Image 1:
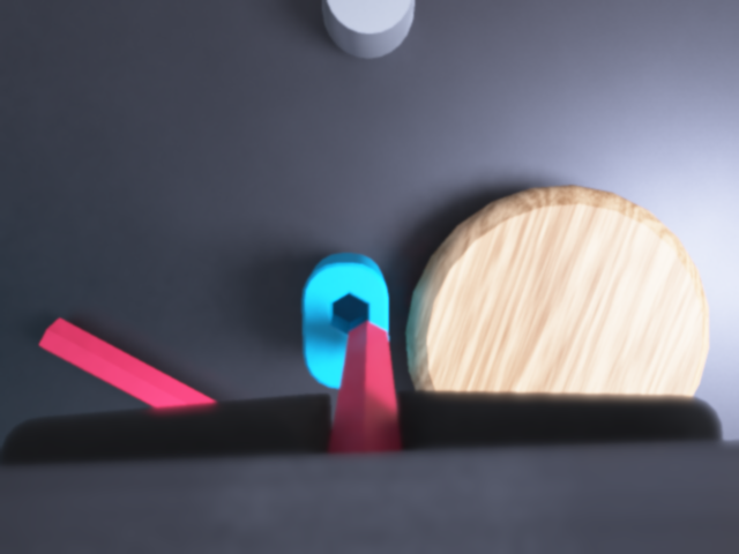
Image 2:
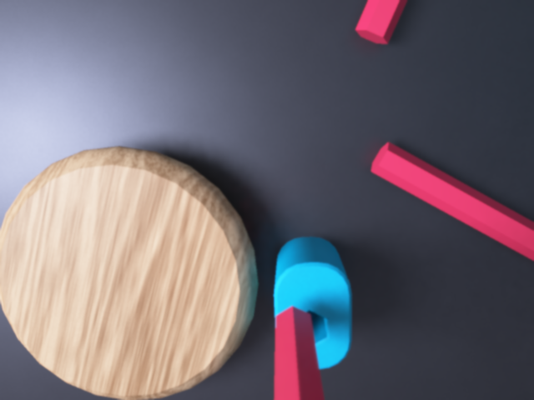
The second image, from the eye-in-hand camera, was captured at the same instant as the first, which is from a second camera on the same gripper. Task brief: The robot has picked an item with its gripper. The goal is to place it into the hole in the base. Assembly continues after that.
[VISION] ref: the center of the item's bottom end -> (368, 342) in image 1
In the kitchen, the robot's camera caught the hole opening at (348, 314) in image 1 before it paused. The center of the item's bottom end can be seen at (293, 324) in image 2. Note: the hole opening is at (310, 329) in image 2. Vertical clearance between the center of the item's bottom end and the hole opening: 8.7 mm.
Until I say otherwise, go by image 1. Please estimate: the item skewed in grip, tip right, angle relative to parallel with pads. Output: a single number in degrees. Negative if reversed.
1

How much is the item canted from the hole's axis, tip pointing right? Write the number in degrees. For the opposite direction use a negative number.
1

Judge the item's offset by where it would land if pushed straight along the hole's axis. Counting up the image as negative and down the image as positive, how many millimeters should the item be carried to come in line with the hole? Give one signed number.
-6.1 mm

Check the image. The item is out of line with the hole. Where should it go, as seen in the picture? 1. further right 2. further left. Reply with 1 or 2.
2

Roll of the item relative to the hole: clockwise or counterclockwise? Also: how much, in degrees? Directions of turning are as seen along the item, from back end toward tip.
counterclockwise, 1°
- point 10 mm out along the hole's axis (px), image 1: (348, 321)
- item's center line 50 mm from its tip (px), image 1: (366, 405)
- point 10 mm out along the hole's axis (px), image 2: (312, 344)
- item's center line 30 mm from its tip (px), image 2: (297, 383)
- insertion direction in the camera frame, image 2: [0.05, -0.18, 0.98]
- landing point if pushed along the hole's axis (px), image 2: (293, 311)
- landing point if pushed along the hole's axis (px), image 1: (367, 335)
